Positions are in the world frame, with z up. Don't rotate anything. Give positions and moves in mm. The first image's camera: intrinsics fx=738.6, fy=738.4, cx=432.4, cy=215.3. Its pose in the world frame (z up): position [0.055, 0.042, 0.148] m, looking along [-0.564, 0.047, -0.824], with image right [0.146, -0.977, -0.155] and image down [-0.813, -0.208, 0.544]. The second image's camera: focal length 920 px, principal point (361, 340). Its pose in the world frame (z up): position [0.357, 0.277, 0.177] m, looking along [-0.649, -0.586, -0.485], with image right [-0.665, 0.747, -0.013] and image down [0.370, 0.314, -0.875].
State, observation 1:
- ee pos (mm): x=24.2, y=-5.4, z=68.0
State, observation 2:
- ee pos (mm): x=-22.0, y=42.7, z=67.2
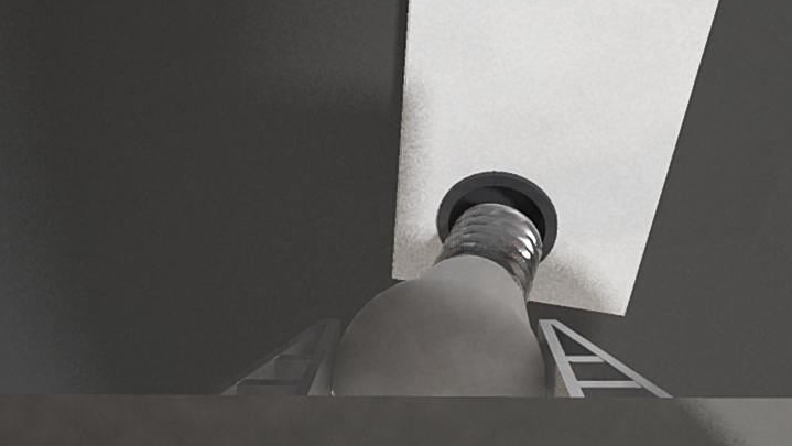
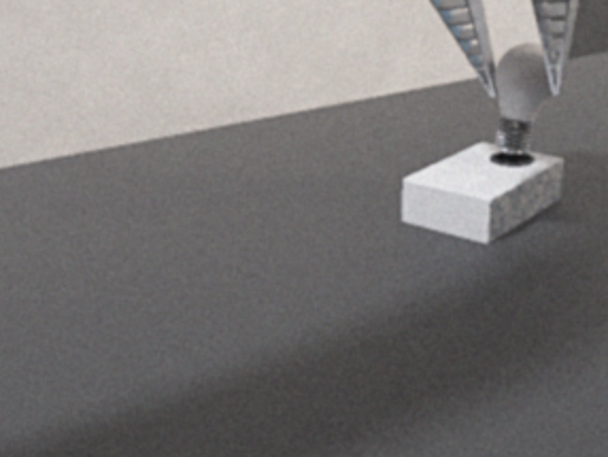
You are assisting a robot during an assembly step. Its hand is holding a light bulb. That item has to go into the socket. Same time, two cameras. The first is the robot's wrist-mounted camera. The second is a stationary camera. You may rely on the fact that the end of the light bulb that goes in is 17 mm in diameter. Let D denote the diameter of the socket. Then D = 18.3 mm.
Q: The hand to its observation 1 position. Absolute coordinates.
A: x=24.2, y=-5.4, z=68.0
